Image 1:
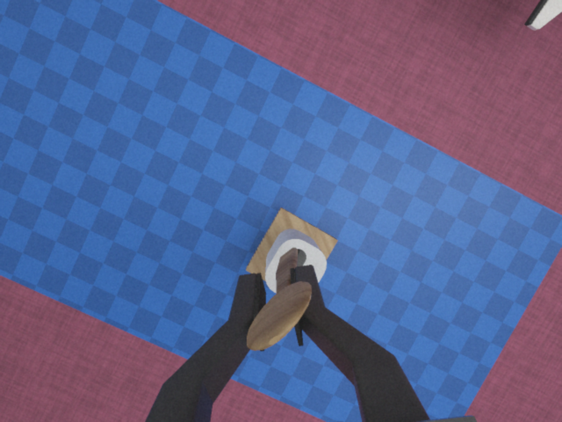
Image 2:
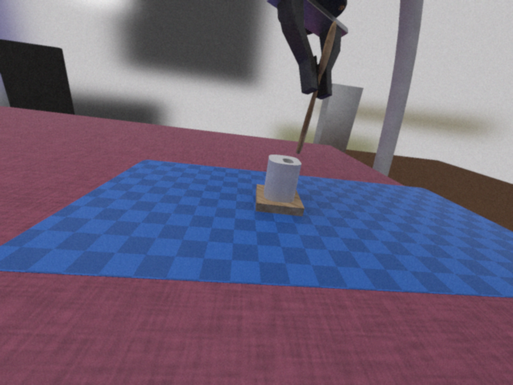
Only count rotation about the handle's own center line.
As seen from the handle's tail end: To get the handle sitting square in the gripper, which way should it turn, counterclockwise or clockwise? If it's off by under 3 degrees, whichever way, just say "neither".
Clockwise
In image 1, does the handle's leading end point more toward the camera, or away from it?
Away
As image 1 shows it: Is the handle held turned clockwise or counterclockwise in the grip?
Counterclockwise
